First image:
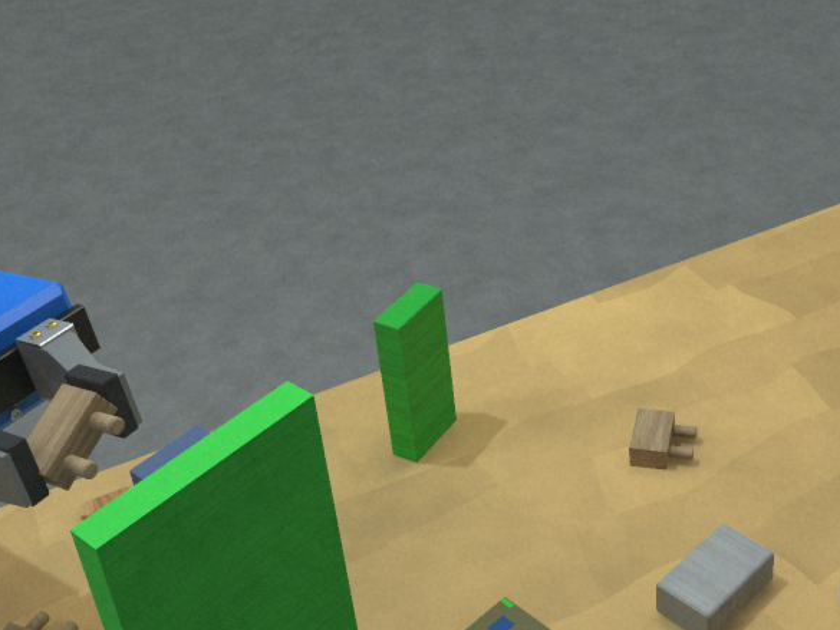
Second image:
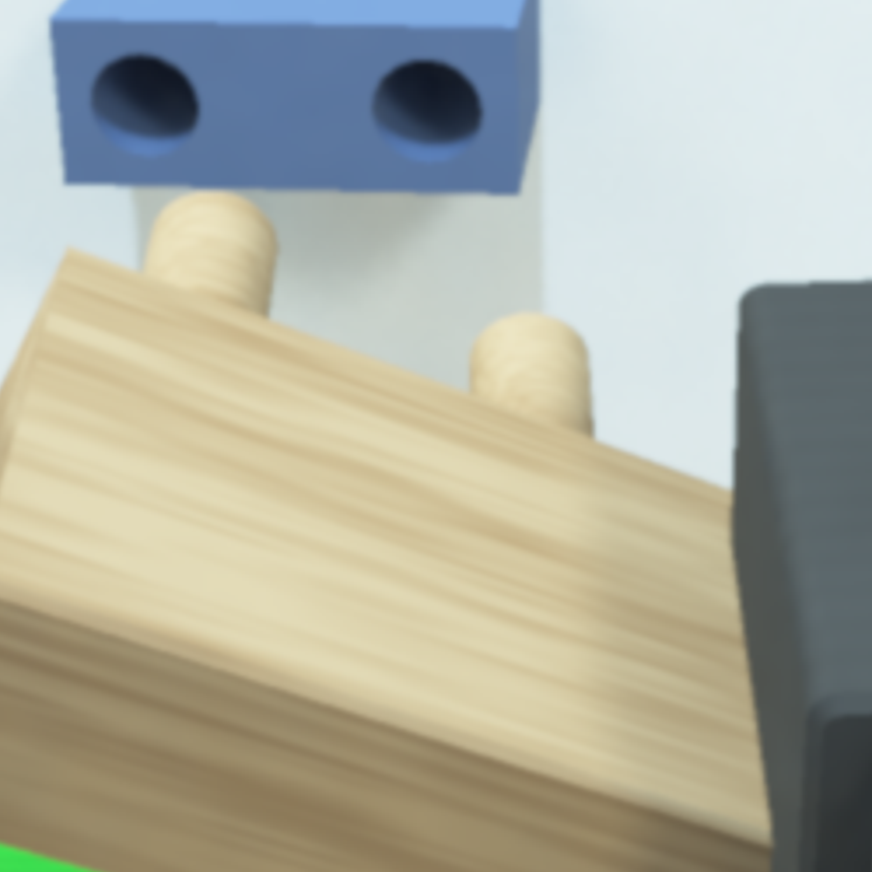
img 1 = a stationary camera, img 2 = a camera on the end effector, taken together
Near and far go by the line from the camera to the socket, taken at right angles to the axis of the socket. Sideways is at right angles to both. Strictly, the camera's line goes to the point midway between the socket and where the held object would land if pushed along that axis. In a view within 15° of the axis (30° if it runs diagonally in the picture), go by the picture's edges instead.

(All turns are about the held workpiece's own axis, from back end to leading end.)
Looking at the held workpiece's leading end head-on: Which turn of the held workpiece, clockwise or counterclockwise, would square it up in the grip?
clockwise
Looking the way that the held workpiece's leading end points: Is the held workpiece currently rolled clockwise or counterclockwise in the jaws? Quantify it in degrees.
clockwise, 28°
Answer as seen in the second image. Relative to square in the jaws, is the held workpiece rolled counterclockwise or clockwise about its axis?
clockwise
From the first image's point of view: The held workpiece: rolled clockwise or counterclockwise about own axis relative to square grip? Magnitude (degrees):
counterclockwise, 28°
